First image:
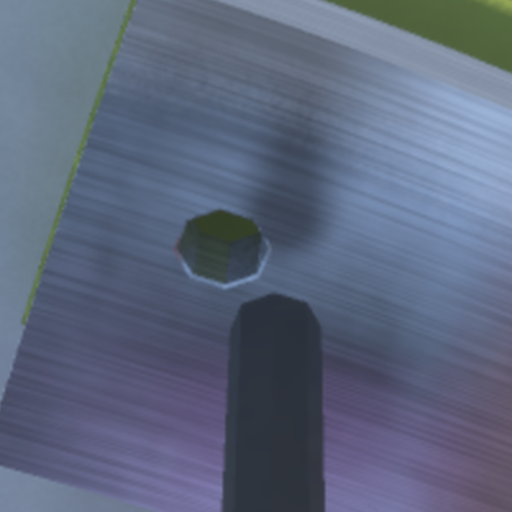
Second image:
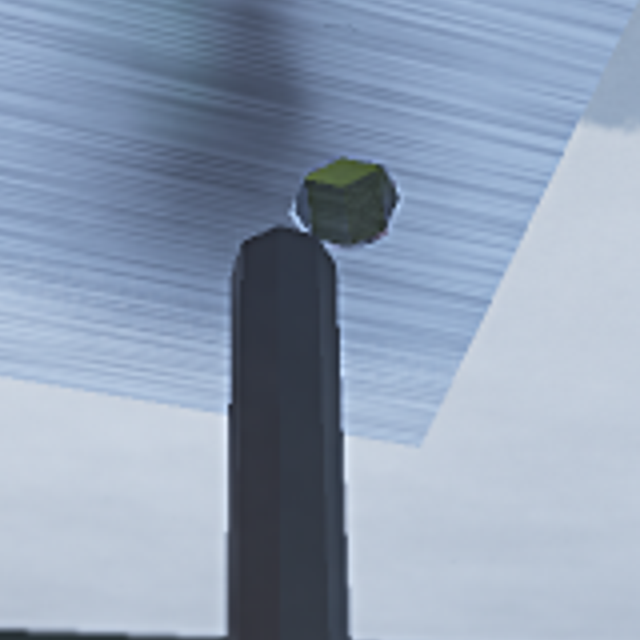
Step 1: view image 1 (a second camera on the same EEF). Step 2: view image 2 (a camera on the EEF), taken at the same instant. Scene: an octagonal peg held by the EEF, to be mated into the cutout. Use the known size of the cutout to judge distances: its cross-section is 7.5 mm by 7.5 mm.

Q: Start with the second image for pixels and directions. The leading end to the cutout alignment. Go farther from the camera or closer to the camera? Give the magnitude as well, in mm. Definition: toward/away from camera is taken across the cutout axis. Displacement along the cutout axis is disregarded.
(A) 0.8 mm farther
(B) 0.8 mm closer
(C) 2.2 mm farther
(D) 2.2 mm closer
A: C
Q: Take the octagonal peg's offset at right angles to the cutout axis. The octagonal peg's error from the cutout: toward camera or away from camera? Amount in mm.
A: Toward camera, 2.2 mm.
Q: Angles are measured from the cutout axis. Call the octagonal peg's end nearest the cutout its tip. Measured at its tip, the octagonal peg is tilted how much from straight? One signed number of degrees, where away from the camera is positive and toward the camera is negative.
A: +3°
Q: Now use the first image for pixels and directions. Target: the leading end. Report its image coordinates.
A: (275, 328)
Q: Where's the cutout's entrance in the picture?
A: (222, 249)
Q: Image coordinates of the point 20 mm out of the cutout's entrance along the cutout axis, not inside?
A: (200, 388)
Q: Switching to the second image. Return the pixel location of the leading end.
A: (283, 270)
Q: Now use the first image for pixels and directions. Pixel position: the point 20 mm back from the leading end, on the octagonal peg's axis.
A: (273, 494)
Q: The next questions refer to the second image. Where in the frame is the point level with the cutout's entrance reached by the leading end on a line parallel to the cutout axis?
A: (276, 190)
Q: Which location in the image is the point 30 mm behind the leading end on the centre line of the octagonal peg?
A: (287, 580)
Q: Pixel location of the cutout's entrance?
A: (346, 206)
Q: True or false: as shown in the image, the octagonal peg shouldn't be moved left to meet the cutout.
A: True
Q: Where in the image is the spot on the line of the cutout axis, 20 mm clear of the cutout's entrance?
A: (370, 394)
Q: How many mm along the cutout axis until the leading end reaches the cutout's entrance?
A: 8.9 mm
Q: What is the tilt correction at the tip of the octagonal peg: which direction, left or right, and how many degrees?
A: Left, 3°
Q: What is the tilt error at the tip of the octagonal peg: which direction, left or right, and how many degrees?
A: Right, 3°
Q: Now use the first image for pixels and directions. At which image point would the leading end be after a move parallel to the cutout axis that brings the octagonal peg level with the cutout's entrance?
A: (281, 270)
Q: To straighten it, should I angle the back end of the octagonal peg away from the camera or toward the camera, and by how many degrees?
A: Toward the camera, 2 degrees
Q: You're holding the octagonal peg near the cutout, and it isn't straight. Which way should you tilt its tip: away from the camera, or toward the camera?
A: away
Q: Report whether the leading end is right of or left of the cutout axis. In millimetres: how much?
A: Right, 5.4 mm
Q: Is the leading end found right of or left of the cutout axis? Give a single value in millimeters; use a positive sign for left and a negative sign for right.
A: -5.4
